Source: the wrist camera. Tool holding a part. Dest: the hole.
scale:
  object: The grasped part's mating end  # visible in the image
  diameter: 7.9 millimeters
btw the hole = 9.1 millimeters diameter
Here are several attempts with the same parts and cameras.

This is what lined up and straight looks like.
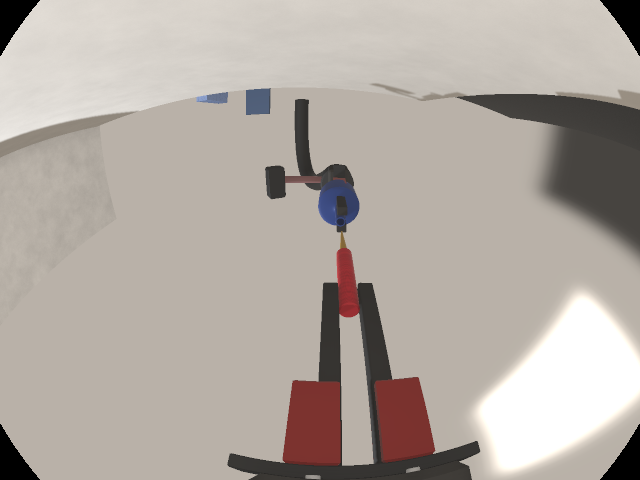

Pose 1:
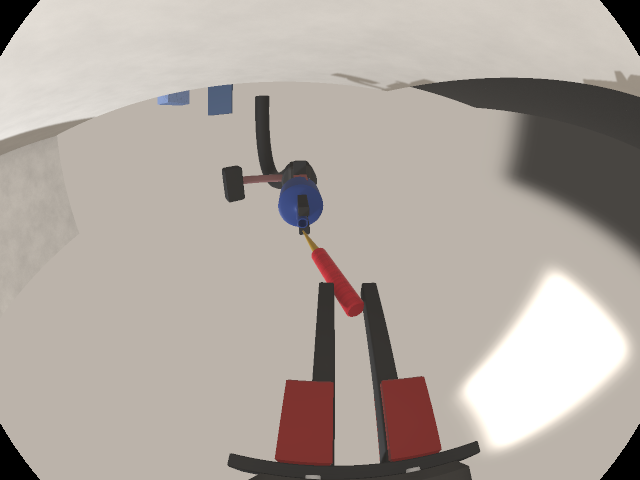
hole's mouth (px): (302, 223)
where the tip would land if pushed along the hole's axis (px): (302, 227)
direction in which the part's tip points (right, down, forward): [-0.35, -0.46, 0.81]
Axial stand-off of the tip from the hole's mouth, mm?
Hard to tell from this far: probably 0 to 22 mm. A closer look would help.

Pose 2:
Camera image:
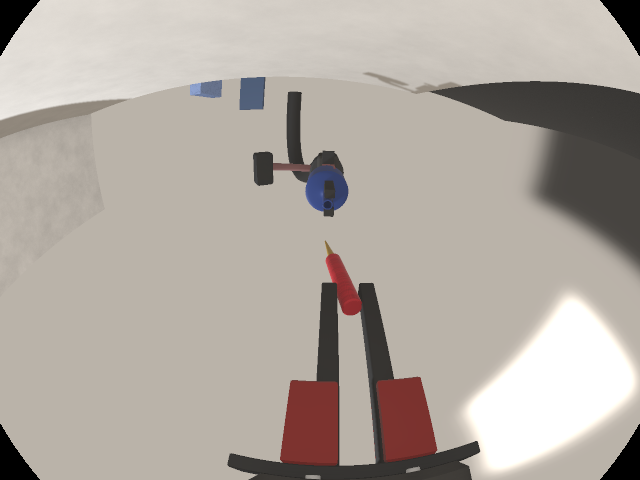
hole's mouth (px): (327, 204)
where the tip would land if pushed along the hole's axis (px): (325, 231)
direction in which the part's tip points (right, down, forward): [-0.13, -0.35, 0.93]
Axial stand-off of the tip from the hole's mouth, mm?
Hard to tell from this far: probably 12 to 38 mm. A closer look would help.

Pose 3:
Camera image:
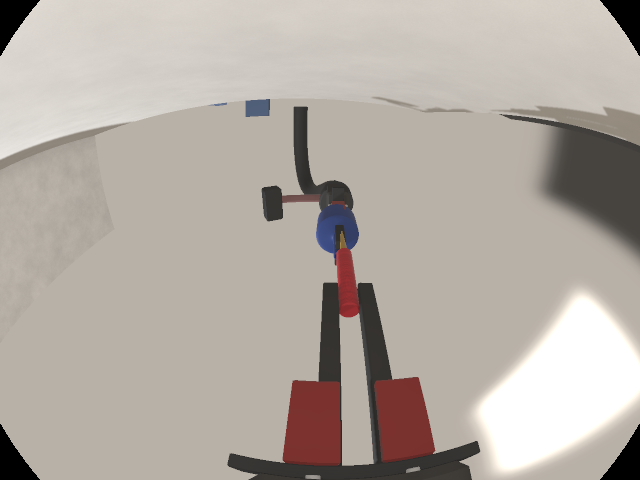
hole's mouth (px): (338, 256)
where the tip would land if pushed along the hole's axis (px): (341, 231)
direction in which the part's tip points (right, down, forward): [0.04, -0.46, 0.89]
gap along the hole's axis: 0.7 mm

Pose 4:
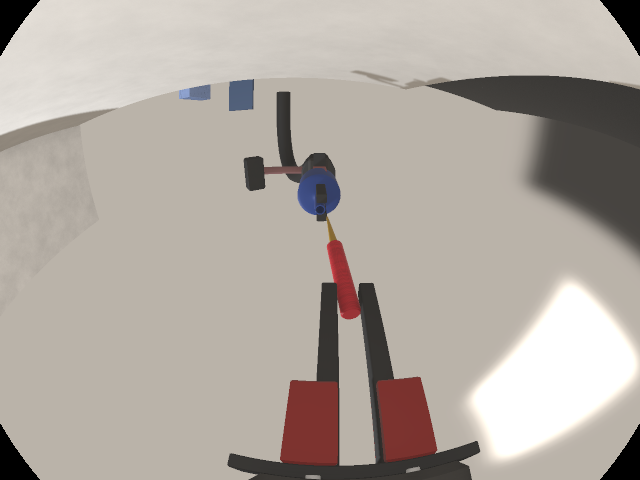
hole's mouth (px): (320, 209)
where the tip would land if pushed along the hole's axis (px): (326, 209)
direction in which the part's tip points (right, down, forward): [-0.11, -0.61, 0.78]
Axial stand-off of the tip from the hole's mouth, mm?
Hard to tell from this far: probably 9 to 36 mm. A closer look would help.

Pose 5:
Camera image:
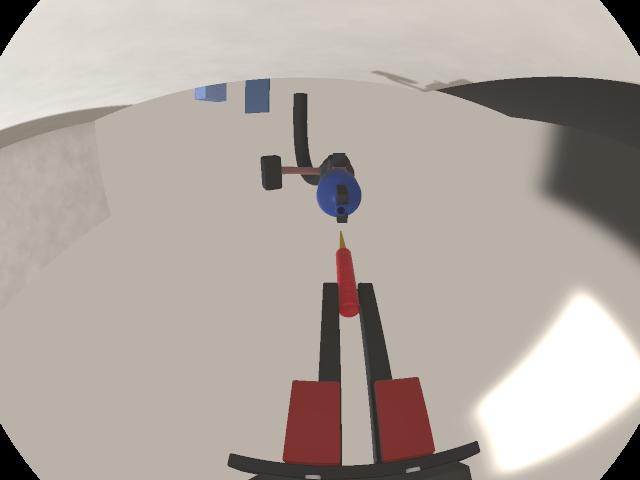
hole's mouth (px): (341, 210)
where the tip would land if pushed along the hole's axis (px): (340, 229)
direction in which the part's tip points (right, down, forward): [0.03, -0.46, 0.89]
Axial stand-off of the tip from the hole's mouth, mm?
Hard to tell from this far: probably 0 to 20 mm. A closer look would help.

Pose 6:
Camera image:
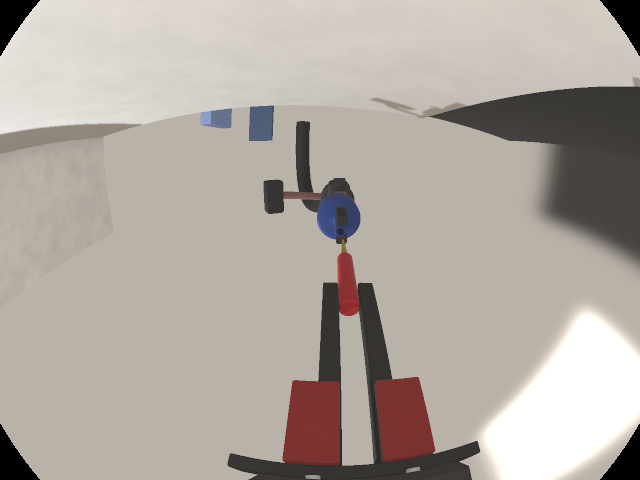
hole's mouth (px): (340, 231)
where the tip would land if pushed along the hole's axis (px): (342, 238)
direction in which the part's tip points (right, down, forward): [0.06, -0.37, 0.93]
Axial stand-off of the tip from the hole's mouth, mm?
Hard to tell from this far: probably 0 to 17 mm. A closer look would help.

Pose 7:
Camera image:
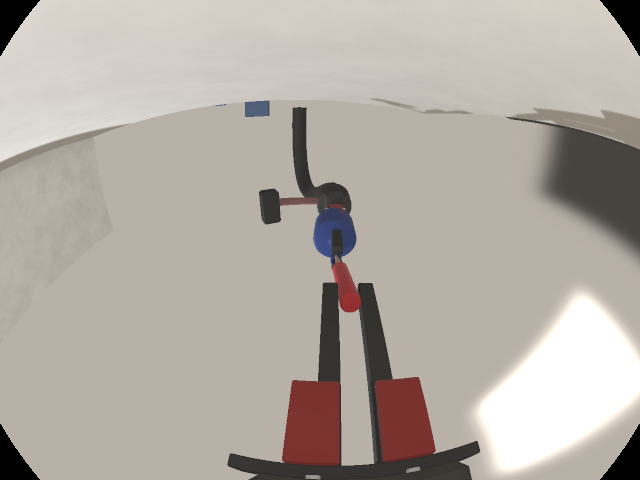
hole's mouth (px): (335, 261)
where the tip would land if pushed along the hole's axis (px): (335, 255)
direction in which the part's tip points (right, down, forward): [-0.01, -0.19, 0.98]
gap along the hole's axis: 0.4 mm
